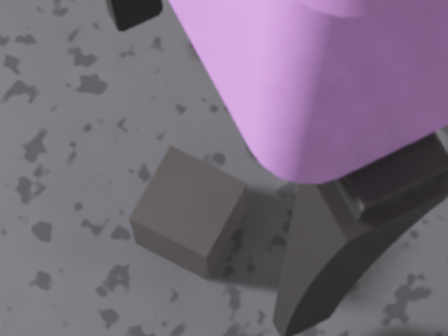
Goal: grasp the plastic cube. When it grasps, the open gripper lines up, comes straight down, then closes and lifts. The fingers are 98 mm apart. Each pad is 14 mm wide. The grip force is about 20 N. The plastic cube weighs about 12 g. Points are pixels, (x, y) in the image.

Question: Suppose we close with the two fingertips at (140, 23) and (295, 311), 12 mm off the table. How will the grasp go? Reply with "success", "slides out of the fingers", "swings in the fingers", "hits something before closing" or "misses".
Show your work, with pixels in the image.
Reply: Way in: clear.
The fingers overlap it by 12 mm from their tips.
They meet a corner or a slope.
That's too steep for friction to hold.
Answer: slides out of the fingers
